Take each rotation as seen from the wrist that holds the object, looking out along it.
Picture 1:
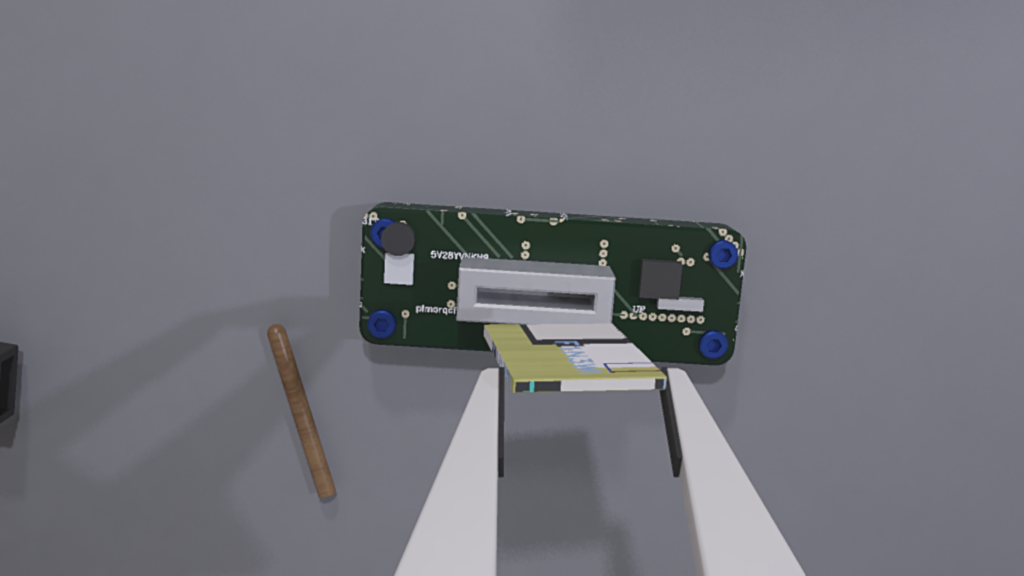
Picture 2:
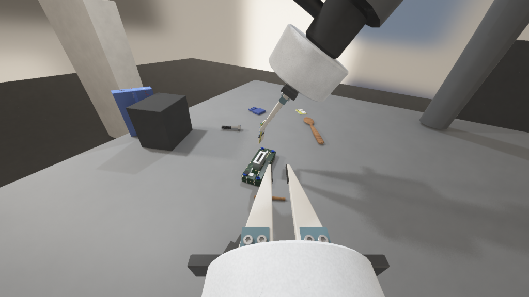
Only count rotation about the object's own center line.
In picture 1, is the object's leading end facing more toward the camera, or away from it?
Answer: away
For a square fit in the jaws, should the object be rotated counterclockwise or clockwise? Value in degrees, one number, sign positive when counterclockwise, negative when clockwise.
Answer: 2.1
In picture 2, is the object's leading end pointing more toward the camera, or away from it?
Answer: away
